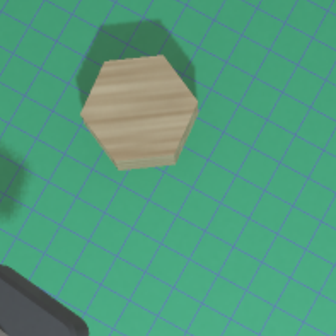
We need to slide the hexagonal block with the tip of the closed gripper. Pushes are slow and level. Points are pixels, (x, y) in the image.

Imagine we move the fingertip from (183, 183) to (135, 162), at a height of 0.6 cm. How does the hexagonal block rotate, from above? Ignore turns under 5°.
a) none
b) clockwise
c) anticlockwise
b
